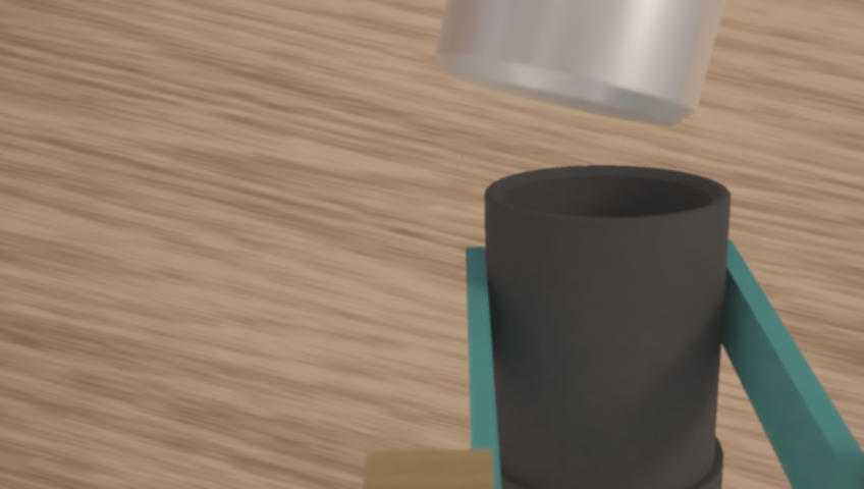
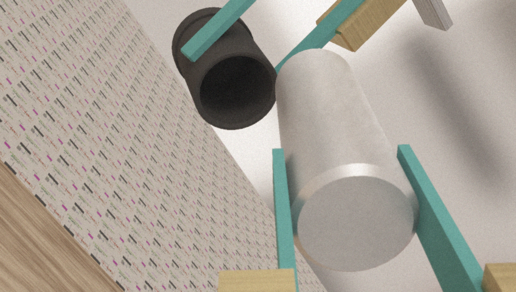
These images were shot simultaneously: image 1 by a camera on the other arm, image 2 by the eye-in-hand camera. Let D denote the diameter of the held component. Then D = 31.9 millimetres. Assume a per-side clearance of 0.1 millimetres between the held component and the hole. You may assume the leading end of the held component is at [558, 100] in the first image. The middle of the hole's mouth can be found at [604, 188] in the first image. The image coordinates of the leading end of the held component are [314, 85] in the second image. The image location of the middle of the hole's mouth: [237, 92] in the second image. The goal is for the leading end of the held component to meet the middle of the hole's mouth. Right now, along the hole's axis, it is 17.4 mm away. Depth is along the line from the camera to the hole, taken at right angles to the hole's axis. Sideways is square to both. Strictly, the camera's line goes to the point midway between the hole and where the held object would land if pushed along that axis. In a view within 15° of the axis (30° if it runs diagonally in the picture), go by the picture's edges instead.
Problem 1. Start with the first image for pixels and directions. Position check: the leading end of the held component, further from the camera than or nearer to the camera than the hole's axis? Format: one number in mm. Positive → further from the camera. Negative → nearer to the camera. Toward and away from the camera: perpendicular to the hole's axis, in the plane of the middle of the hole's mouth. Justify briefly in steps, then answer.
The first image: leading end at [558, 100], hole at [604, 188]
The second image: leading end at [314, 85], hole at [237, 92]
Let g be the gap along the axis, d the offset away from the first image's camera, and s the offset to the right in the first image
s ≈ -6.4 mm
In the first image it looks 10.6 mm out along the axis: 0.97 g + 0.23 d + 0.01 s = 10.6
In the second image it looks 28.4 mm across the axis (right is positive): -1.0 d - 0.07 s = 28.4
Solving: g = 17.6 mm, d = -28.0 mm
So: -28.0
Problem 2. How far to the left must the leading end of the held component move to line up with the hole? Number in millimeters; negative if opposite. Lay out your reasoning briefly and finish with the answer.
Leading end at [558, 100], hole at [604, 188]
Gap along the axis ≈ 17.4 mm
Pushed straight in, it lands at [557, 238]
Its miss has a component of 45.9 px to the left
Scale that way ≈ 7.19 px/mm
Offset = 45.9 / 7.19 = 6.4 mm
So: -6.4
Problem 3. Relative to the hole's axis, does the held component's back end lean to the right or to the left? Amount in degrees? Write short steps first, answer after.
Leading end at [558, 100]
10 mm back along its center line: [579, 17]
If it were straight, that would be at [559, 15]
The difference has a component of 19.4 px to the right
At about 8.52 px/mm, that's 19.4 / 8.52 = 2.3 mm
Its back end leans asin(2.3 / 10) = 13° that way, so its leading end points to the left
So: right, 13 degrees
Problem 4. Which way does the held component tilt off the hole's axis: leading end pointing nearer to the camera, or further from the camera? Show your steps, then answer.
If it were straight, the held component would be seen about 83° from end-on
It's seen about 93° from end-on
Its back end leans 93 - 83 = 10° further from the camera, so its leading end points nearer to the camera
So: nearer
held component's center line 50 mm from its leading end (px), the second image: [330, 140]
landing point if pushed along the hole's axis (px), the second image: [299, 67]
